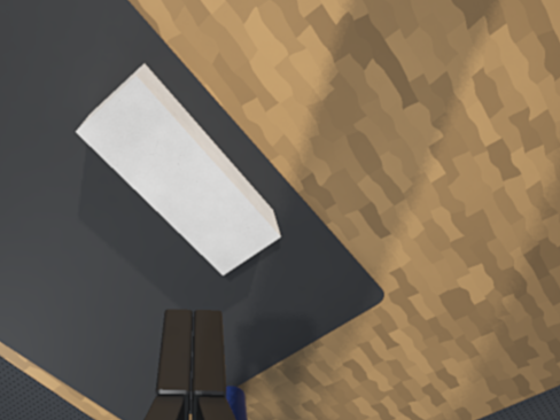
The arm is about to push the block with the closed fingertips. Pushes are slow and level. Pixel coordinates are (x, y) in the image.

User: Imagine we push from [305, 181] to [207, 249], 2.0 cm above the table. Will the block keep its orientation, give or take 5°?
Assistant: No
